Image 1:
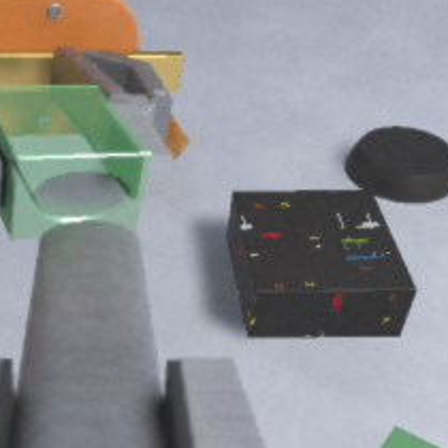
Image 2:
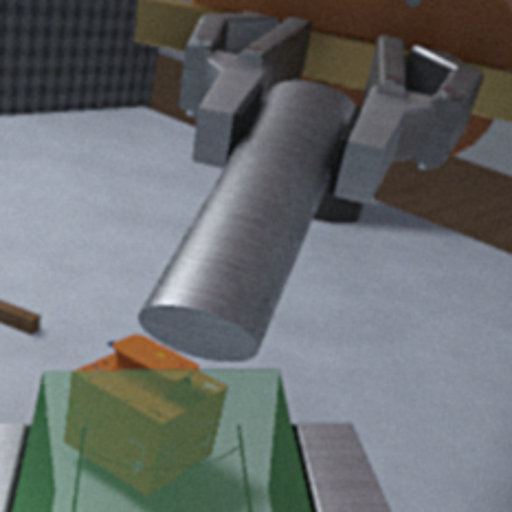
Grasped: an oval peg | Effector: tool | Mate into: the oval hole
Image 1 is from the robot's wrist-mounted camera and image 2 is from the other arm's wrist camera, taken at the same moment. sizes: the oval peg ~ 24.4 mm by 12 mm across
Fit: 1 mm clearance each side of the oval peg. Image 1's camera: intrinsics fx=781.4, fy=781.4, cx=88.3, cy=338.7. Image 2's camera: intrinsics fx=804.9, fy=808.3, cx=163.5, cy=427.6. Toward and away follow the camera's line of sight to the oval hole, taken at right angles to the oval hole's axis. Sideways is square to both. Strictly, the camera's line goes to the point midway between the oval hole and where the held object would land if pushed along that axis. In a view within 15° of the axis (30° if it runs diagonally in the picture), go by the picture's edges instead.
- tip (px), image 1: x=90, y=243
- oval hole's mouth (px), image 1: x=80, y=197
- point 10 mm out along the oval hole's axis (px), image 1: x=92, y=216
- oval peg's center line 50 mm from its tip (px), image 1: x=89, y=345
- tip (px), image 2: x=197, y=334
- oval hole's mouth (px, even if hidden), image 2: x=161, y=431
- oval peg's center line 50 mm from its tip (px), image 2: x=264, y=199
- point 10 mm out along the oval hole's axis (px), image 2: x=161, y=397
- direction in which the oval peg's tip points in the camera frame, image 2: [-0.34, 0.69, -0.64]
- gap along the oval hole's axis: 2.69 cm
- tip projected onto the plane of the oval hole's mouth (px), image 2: x=203, y=416
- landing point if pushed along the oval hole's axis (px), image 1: x=57, y=188

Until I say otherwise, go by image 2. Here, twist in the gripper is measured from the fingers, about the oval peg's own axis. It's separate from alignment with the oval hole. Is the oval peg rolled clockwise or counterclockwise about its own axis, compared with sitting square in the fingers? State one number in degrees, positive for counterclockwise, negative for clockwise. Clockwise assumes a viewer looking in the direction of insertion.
-0.4

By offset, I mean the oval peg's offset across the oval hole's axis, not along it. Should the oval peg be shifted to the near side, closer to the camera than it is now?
No

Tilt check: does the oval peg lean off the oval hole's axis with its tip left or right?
left

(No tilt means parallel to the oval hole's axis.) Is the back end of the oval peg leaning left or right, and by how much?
Right, 20.3°

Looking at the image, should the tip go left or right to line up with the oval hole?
left

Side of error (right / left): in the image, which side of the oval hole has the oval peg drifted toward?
Right

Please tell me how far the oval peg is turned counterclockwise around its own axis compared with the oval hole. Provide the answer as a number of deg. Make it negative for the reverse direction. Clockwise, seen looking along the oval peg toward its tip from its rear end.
5.1

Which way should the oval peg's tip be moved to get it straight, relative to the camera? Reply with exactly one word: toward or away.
toward

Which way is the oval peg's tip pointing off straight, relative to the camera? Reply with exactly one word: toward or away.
away

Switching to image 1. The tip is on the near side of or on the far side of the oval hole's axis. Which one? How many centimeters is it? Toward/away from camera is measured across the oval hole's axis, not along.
near side, 0.64 cm
